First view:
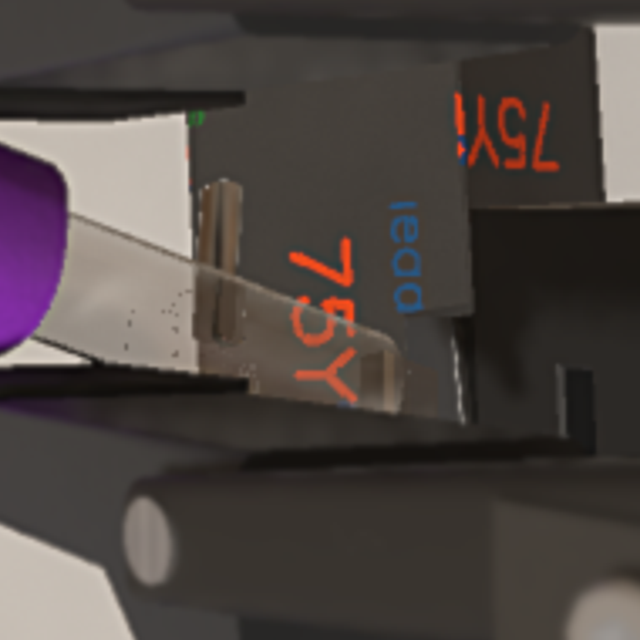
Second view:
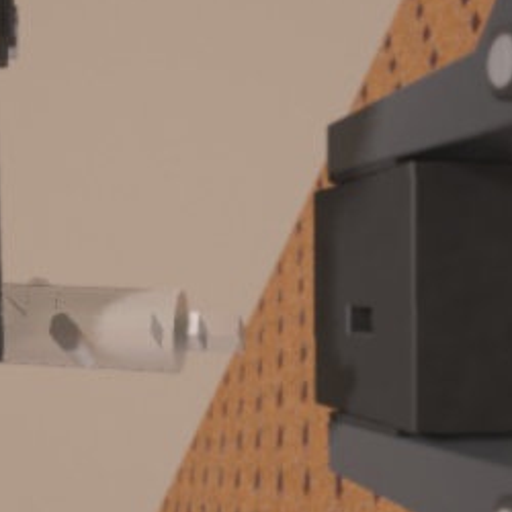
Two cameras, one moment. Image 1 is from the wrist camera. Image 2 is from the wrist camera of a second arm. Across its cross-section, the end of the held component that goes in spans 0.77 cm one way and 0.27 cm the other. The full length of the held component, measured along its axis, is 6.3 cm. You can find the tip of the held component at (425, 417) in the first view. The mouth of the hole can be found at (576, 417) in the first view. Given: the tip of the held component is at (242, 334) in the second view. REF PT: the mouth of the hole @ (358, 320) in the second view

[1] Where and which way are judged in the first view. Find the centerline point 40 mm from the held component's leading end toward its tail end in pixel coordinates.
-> (39, 271)
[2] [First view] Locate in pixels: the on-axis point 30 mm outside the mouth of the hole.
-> (283, 446)
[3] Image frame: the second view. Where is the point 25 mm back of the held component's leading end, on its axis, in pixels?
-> (43, 325)
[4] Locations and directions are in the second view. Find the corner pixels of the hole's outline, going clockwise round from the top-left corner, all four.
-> (347, 306), (370, 307), (371, 334), (347, 332)
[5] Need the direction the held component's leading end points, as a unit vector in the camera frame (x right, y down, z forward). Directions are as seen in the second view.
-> [0.98, 0.03, -0.19]
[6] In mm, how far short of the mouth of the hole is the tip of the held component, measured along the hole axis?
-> 14.4 mm
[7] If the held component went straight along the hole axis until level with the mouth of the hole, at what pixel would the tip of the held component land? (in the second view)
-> (356, 333)
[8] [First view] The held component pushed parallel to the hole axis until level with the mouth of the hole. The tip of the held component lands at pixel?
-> (560, 404)
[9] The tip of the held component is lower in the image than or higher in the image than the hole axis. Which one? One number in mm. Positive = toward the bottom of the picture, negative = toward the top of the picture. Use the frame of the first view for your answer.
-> -1.3
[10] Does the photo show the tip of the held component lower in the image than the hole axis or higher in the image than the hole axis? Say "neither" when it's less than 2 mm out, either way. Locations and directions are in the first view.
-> neither
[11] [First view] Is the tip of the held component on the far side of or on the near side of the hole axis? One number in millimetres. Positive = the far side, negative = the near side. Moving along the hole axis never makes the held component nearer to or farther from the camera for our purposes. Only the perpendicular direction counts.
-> 1.5
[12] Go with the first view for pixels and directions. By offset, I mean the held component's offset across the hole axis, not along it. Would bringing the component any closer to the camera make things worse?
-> No
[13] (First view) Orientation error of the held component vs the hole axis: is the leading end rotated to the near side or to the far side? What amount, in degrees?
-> far side, 6 deg
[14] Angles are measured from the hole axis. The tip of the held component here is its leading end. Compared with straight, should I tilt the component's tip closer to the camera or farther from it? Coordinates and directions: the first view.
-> Closer to the camera.
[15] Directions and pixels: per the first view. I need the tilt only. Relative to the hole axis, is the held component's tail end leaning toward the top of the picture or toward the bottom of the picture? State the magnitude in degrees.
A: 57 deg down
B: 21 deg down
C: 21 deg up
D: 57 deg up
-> C
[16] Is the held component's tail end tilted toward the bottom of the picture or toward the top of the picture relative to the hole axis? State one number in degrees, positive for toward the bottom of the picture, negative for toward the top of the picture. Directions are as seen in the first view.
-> -21
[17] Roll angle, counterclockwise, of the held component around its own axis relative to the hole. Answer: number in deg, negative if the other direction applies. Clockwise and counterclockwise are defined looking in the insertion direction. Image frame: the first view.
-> 18
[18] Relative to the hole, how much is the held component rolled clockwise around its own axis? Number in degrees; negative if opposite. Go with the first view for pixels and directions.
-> -18
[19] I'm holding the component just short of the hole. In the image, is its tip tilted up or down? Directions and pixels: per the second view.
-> Down
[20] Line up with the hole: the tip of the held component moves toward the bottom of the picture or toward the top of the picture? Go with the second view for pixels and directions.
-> up
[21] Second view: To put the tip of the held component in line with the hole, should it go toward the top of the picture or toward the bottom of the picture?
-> up
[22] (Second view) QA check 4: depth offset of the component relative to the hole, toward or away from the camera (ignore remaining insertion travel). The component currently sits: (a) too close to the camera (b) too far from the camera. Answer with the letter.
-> b
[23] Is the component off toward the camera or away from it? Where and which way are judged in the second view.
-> away
